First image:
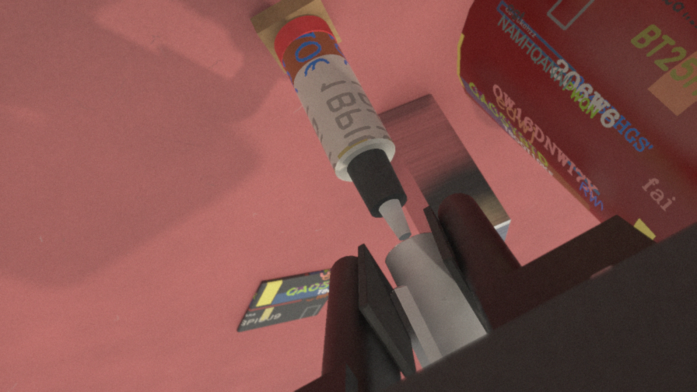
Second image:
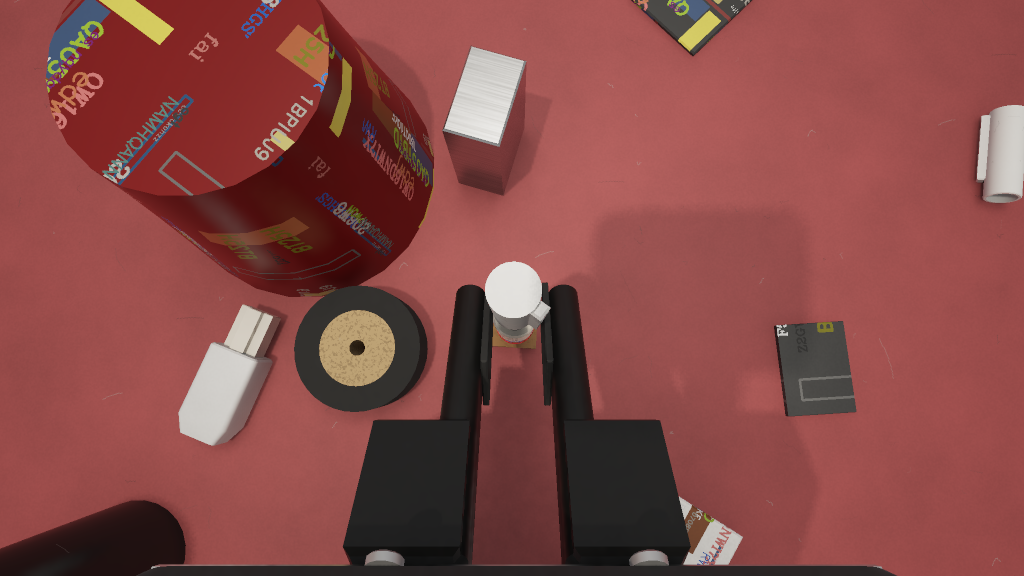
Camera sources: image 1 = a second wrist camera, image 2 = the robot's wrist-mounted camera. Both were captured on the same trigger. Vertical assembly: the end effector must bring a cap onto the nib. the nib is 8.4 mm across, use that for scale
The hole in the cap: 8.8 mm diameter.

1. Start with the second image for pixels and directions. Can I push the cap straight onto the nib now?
Yes. It's lined up and straight, so push it straight on.

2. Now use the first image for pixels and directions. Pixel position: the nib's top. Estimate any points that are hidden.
[405, 236]

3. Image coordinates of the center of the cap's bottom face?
[411, 248]

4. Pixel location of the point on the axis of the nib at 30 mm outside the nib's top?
[485, 391]

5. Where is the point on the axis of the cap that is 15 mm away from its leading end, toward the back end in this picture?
[450, 322]

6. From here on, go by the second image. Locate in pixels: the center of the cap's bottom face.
[514, 308]

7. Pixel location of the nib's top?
[514, 309]

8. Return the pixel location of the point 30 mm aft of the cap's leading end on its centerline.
[513, 292]

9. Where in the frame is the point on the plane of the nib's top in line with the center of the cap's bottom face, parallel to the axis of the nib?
[514, 309]

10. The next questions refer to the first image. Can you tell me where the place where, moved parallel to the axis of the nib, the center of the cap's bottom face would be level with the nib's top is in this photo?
[405, 236]
